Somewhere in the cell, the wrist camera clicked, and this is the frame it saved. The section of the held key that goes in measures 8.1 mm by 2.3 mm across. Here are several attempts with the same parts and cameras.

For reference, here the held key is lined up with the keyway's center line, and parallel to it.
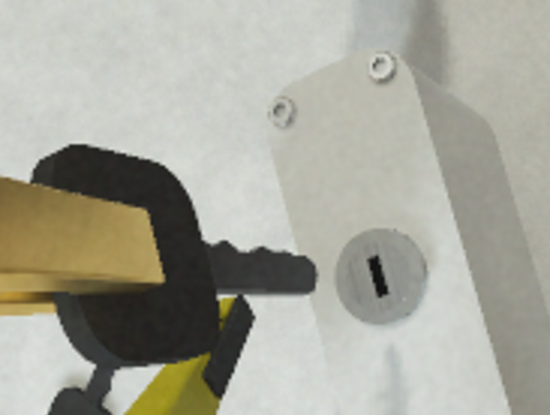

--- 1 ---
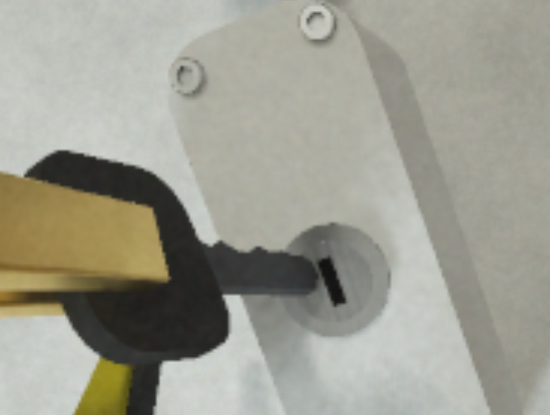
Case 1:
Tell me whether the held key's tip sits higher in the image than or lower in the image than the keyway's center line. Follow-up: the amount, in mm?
higher, 2 mm
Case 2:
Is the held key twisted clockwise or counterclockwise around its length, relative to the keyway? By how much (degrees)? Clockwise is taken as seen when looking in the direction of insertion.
counterclockwise, 10°
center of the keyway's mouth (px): (331, 281)

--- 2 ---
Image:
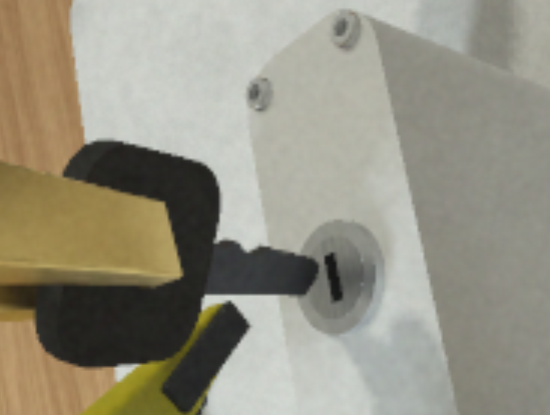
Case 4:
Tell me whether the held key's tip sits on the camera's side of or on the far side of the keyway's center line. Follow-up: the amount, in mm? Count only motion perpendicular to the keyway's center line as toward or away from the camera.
far side, 3 mm
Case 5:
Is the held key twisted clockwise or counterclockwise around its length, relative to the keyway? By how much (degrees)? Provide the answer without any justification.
clockwise, 30°
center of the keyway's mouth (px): (333, 277)

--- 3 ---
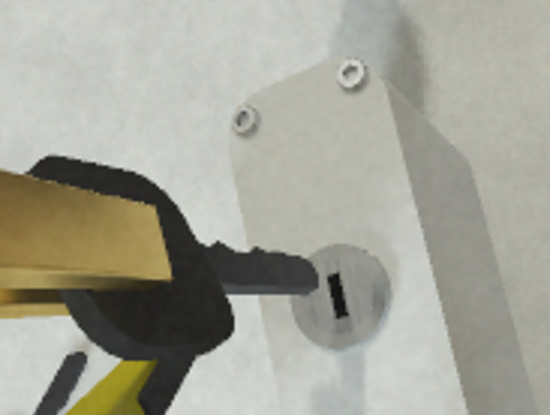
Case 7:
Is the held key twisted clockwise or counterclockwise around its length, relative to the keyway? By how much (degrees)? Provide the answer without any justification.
counterclockwise, 16°
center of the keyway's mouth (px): (337, 295)

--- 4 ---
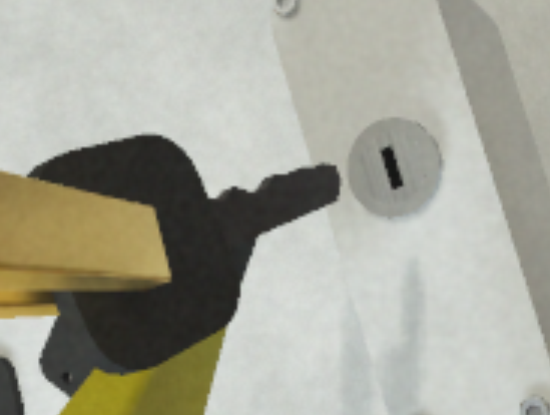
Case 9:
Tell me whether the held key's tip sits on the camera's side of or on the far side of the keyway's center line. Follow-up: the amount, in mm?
camera's side, 2 mm
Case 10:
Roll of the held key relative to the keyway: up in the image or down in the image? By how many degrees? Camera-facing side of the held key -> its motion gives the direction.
down, 3°
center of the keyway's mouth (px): (391, 167)

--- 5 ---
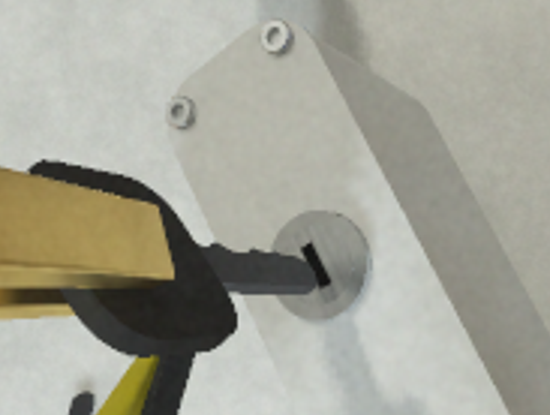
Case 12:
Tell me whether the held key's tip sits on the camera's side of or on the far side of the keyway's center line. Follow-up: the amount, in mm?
camera's side, 1 mm
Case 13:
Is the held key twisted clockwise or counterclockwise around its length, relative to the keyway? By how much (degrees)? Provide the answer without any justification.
counterclockwise, 8°
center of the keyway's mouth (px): (316, 265)

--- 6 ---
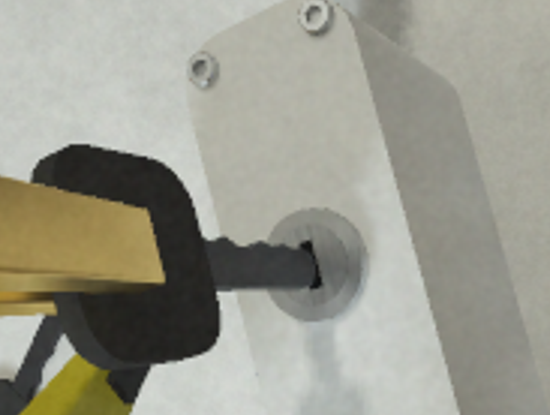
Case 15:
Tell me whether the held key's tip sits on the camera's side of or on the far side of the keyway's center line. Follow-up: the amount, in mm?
0 mm
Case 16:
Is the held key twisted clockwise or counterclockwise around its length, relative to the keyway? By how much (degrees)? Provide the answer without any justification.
0°
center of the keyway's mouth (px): (310, 265)
